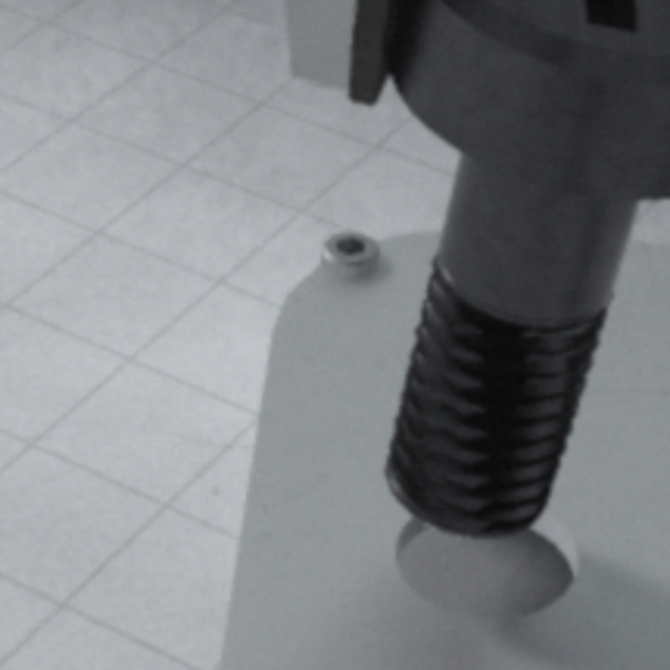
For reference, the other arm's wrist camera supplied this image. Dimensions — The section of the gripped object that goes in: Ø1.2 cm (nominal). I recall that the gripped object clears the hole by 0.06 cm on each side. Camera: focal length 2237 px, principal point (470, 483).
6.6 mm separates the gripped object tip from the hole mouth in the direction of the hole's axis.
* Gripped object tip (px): (466, 485)
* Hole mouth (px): (486, 554)
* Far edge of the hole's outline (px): (491, 494)
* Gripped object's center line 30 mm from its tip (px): (565, 120)
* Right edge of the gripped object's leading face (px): (546, 501)
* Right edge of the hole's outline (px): (577, 562)
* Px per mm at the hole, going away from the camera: 9.6
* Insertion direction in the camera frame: [-0.06, 0.75, 0.66]
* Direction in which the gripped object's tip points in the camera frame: [-0.20, 0.74, 0.64]
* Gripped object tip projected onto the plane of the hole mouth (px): (460, 555)
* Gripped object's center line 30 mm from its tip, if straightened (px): (495, 117)
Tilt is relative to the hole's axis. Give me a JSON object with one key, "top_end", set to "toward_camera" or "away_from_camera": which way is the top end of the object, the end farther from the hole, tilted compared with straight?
{"top_end": "away_from_camera"}
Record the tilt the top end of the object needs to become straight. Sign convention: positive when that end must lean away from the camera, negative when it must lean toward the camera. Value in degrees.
-1.5°
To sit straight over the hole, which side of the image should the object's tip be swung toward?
Right
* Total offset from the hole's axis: 0.2 cm
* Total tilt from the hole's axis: 8.3°
